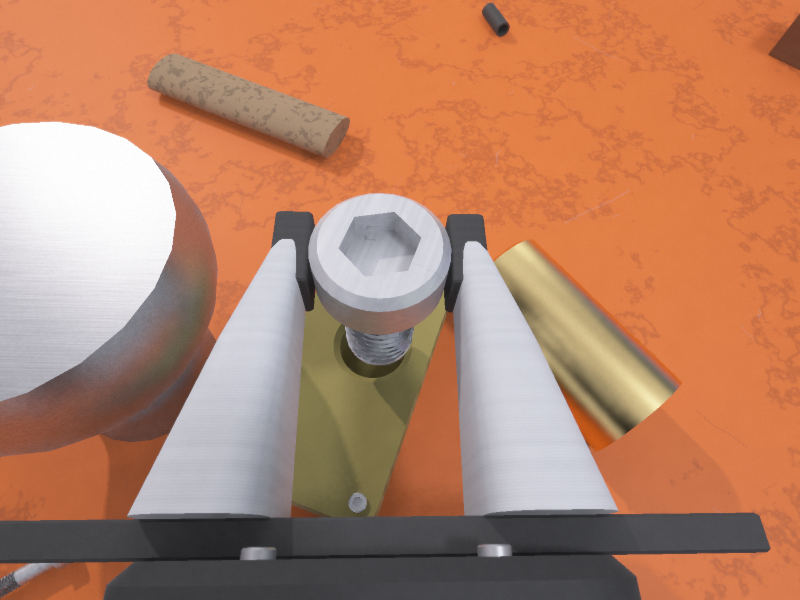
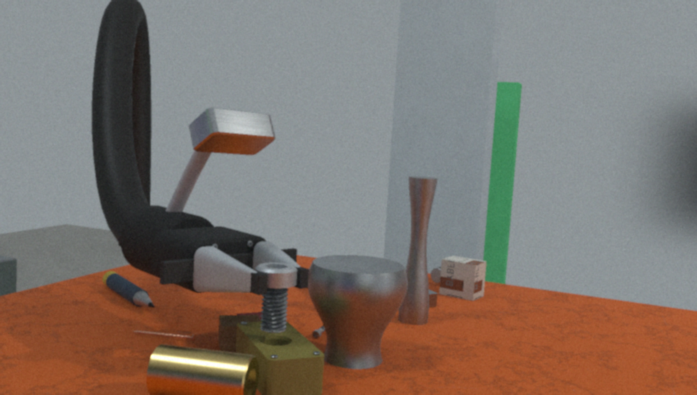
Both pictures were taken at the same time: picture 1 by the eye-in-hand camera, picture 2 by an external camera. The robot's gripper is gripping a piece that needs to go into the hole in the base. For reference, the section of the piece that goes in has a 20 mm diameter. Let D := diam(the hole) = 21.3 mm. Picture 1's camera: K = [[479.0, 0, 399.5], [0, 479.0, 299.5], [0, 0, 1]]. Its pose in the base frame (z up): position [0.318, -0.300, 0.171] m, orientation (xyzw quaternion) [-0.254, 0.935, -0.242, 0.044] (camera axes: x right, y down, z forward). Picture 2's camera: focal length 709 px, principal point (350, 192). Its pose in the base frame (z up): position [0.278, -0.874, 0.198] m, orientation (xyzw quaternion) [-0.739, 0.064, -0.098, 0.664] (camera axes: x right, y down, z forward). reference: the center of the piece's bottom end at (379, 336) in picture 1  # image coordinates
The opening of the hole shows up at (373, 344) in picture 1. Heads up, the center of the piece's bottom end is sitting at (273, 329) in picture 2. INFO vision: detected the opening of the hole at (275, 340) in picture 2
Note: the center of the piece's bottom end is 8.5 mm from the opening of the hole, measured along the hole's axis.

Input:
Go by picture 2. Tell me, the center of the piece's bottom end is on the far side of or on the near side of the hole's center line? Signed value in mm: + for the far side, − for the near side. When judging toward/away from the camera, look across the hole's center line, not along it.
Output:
-0.4
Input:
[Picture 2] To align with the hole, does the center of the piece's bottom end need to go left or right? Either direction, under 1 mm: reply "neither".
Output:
right
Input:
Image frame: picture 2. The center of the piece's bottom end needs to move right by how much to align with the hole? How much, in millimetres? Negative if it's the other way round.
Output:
2.3
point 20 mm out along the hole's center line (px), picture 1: (372, 316)
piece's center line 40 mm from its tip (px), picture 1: (380, 265)
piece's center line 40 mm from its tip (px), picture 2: (275, 277)
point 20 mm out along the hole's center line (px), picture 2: (277, 314)
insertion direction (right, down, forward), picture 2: [-0.06, 0.99, 0.10]
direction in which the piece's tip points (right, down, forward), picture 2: [-0.06, 0.99, 0.10]
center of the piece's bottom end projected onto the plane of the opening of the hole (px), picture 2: (272, 340)
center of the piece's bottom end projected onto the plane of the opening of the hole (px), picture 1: (379, 347)
